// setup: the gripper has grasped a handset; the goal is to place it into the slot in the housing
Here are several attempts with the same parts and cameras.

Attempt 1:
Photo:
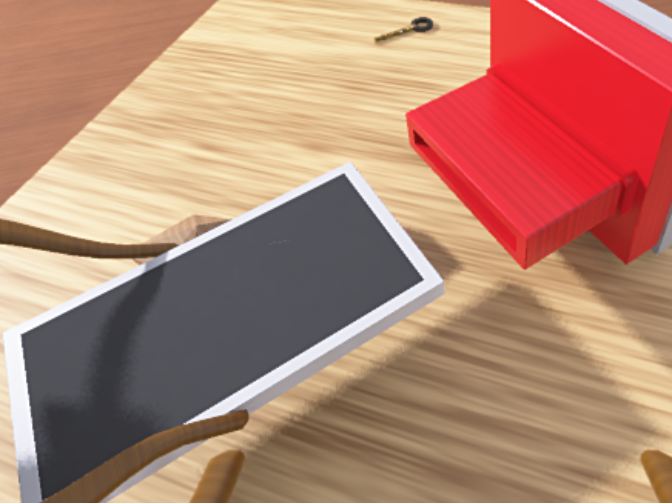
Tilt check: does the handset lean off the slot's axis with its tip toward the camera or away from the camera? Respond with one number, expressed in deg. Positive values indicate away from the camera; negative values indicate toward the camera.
0
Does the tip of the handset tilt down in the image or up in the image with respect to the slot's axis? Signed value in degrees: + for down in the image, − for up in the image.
0
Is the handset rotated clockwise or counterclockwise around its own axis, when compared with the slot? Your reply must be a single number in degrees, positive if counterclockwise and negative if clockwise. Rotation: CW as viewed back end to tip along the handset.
0

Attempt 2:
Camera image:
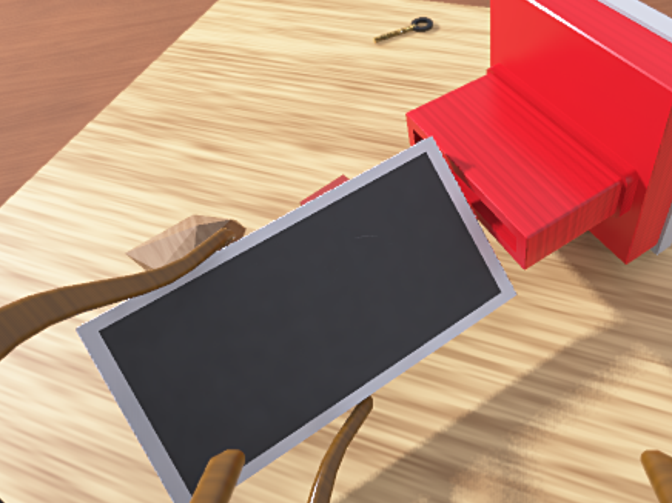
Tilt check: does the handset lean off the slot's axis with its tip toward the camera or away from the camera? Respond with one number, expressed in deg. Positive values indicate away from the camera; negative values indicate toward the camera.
-1
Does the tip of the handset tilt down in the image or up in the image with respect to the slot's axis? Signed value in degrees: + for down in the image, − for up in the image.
-1
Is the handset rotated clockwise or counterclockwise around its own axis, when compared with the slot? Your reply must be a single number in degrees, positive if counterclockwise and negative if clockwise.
-42

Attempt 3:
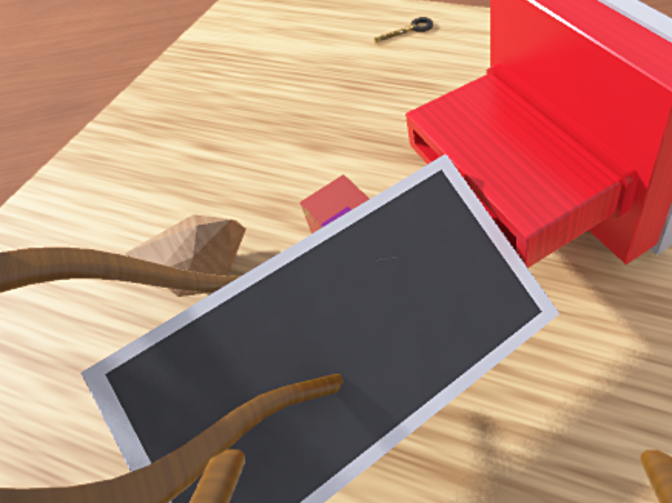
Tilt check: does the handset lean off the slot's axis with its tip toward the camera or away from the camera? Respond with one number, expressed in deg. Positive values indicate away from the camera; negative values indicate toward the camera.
2
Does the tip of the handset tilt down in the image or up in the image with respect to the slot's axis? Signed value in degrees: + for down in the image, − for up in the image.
-3
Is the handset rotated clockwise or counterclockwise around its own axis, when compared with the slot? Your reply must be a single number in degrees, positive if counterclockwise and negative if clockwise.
-27

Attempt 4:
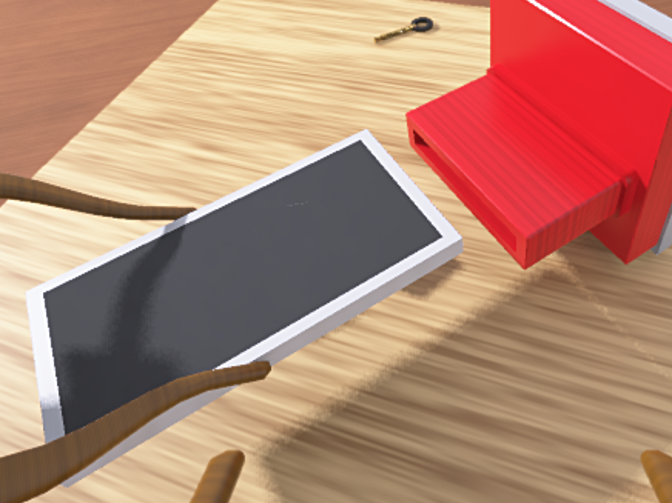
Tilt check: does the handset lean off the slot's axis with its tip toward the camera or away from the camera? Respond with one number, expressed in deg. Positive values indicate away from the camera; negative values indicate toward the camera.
0
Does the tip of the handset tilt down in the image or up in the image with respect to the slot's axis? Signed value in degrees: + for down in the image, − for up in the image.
0
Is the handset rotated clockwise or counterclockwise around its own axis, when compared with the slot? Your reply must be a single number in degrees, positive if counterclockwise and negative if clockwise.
1

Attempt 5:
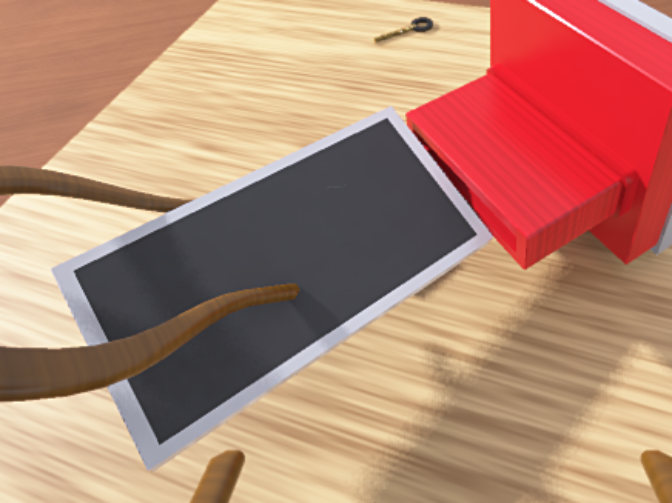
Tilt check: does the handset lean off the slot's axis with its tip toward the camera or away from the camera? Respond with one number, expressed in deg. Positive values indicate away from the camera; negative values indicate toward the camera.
8
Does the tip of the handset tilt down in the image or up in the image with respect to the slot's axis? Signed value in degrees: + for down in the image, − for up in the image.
-2
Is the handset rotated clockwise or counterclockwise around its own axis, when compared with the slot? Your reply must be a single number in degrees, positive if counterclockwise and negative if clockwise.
-21

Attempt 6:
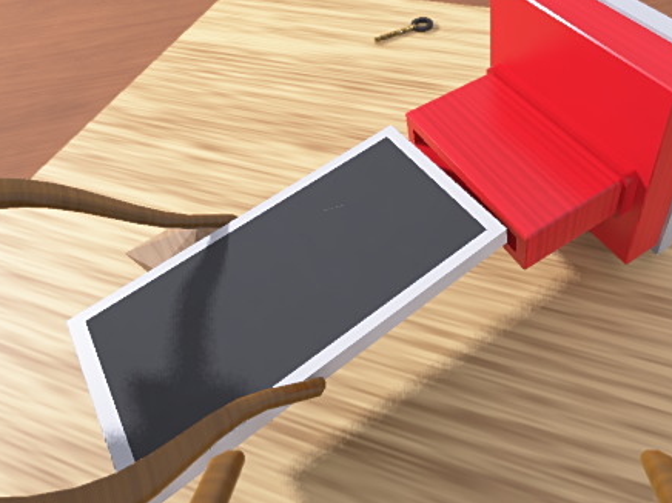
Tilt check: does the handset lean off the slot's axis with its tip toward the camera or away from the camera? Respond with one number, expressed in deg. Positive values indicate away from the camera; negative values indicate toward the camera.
1
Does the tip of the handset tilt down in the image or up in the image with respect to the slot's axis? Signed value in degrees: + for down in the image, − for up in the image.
-5
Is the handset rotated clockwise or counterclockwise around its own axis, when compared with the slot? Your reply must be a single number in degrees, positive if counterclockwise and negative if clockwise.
0
